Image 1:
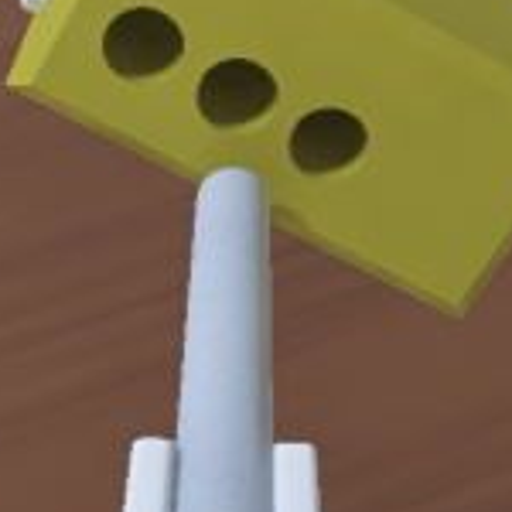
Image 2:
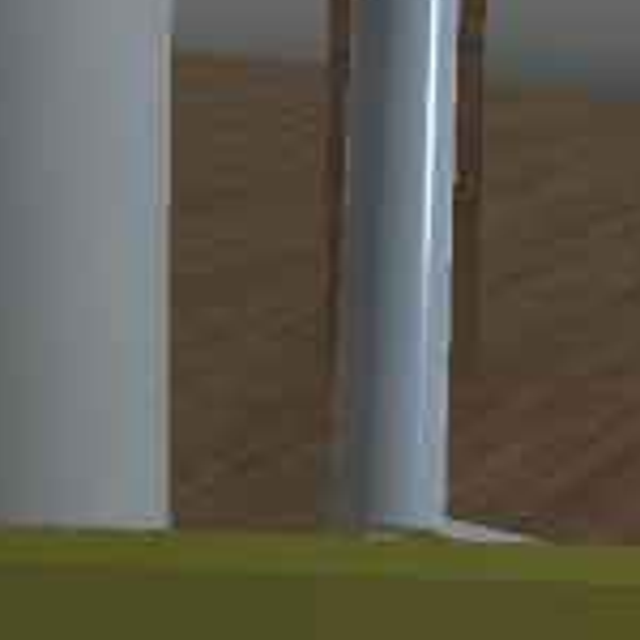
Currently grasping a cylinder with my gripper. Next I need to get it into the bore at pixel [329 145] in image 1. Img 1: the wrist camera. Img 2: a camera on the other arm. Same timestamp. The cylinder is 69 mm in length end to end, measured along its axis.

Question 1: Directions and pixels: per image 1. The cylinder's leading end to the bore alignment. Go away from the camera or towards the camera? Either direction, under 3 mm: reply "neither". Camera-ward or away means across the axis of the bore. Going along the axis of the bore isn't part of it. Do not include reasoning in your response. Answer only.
Towards
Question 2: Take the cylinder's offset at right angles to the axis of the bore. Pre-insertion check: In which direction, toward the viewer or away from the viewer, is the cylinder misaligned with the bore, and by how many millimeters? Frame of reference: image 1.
Away from the viewer, 4.8 mm
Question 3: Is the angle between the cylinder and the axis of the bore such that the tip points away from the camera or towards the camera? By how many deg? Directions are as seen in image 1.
0 degrees
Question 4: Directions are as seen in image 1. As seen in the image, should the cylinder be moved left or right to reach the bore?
Right
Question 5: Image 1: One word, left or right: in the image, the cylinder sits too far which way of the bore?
left
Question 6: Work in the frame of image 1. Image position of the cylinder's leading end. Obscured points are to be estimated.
(233, 201)
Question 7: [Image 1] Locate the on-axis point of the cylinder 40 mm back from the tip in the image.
(225, 430)
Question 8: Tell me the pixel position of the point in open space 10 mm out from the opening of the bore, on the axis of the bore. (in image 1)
(333, 187)
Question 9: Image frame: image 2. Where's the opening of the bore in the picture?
(284, 551)
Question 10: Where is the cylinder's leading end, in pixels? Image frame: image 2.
(387, 530)
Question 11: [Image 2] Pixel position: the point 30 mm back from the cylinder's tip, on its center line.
(402, 83)
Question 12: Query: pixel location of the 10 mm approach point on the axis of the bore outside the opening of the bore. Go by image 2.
(292, 383)
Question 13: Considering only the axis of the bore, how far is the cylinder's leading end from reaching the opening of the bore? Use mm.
2.2 mm
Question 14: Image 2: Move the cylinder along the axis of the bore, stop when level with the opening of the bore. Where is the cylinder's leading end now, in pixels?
(385, 565)
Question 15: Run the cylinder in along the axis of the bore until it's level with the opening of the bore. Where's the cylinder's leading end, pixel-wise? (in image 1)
(233, 191)
